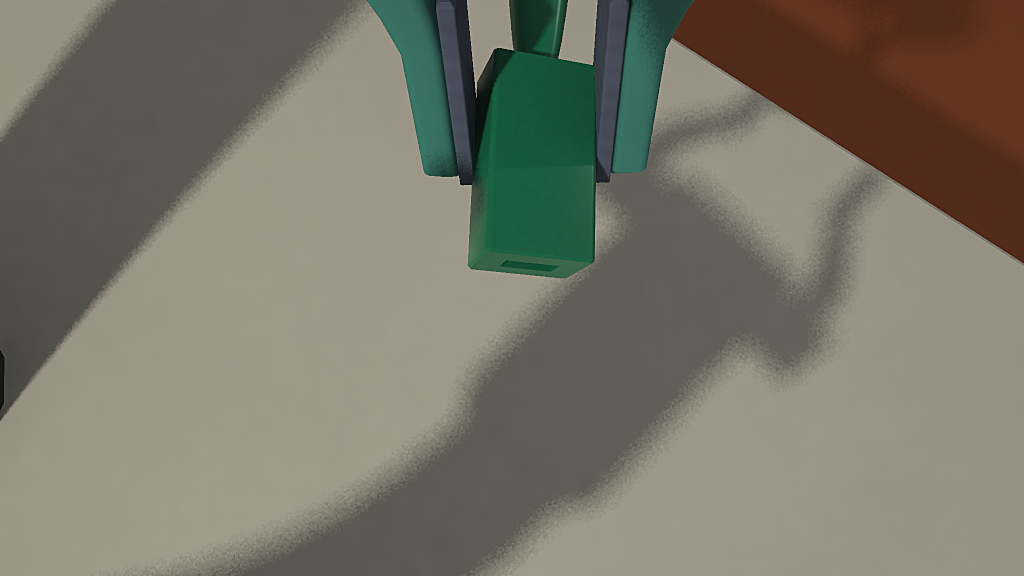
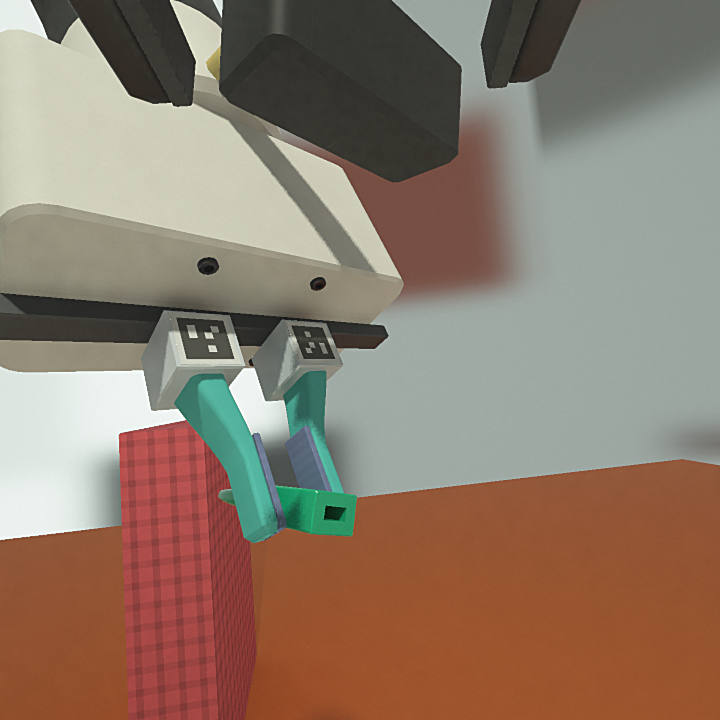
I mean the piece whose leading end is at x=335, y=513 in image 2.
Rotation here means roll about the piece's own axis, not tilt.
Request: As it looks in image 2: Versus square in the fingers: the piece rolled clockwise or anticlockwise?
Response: Clockwise
